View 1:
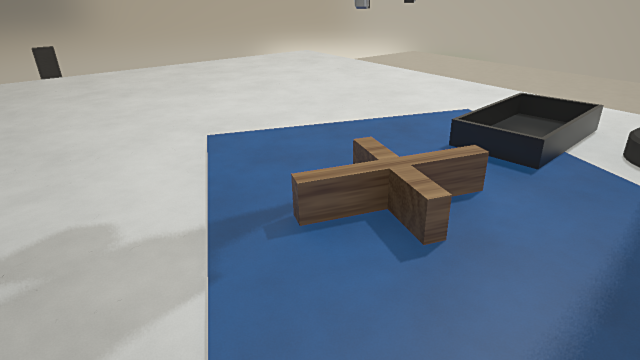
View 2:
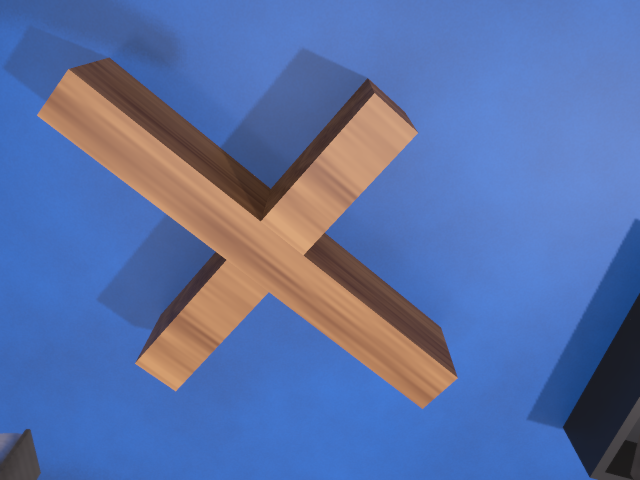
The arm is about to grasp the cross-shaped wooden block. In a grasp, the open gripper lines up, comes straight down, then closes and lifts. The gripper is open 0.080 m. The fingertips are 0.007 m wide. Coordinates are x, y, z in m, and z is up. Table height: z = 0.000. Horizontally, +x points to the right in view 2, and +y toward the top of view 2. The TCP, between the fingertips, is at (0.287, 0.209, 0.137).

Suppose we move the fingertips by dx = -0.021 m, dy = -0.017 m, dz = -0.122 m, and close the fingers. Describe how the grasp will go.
It's held firmly, and lifts cleanly.

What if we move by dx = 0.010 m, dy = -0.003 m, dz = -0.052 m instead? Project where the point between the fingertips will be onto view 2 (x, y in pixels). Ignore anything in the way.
(377, 292)

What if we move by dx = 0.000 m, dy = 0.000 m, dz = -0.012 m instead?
(332, 394)
